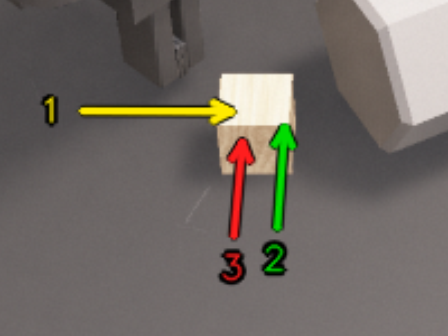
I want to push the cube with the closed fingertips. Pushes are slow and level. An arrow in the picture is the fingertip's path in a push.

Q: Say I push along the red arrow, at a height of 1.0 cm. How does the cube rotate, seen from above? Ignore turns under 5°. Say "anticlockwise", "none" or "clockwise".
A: clockwise
